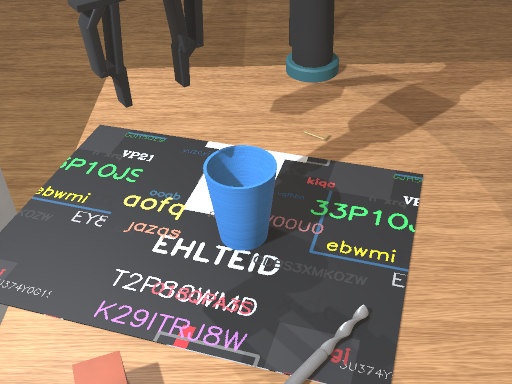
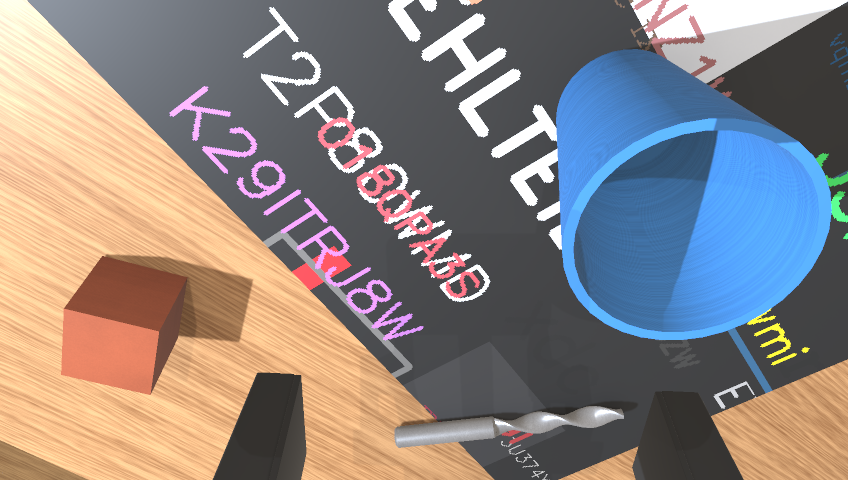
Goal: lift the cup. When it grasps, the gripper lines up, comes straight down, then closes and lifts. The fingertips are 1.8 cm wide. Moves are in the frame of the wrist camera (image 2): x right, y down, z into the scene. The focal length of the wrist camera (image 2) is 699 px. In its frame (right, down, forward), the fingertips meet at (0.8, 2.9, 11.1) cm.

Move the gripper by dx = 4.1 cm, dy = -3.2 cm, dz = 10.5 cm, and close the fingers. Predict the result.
It's held firmly, and lifts cleanly.

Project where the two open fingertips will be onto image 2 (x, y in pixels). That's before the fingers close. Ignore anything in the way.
(495, 227) and (669, 236)

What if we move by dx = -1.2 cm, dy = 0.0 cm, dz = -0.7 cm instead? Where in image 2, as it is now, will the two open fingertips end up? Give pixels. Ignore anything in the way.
(211, 427) and (574, 443)

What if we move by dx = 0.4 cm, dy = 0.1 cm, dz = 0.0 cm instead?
(327, 422) and (666, 437)

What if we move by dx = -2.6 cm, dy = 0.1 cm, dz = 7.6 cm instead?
(255, 348) and (456, 358)

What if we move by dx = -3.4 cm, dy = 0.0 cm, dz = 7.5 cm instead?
(223, 344) and (425, 353)

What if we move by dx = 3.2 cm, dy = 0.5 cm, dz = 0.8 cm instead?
(498, 432) and (813, 447)
